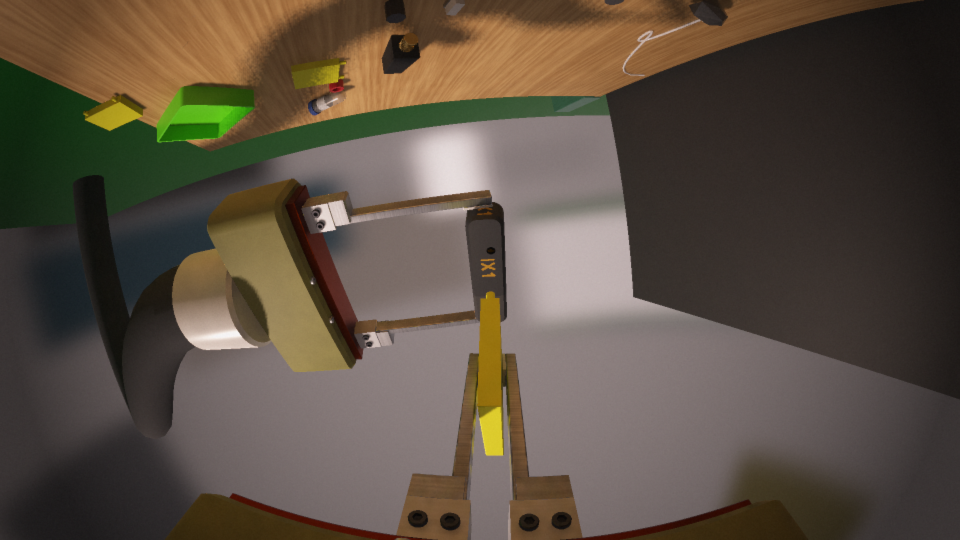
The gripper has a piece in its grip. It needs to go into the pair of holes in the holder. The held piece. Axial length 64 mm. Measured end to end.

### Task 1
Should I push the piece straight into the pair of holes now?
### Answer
Yes. It's lined up and straight, so push it straight in.
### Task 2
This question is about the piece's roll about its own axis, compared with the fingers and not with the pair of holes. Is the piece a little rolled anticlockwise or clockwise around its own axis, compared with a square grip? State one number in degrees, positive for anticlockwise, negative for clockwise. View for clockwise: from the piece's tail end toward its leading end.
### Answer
3
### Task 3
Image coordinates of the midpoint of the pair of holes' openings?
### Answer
[492, 279]
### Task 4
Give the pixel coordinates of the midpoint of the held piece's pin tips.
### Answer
[492, 322]
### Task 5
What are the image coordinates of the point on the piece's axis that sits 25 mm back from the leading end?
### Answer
[492, 360]
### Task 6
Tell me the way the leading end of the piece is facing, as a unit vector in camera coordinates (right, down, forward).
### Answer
[0.01, -0.63, 0.78]
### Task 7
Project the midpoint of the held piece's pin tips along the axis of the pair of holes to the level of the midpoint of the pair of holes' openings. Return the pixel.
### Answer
[493, 279]
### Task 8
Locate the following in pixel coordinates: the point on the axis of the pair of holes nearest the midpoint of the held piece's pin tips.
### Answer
[492, 322]
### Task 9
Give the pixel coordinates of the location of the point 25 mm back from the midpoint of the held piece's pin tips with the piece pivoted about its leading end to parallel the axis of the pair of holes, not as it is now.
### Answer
[492, 360]
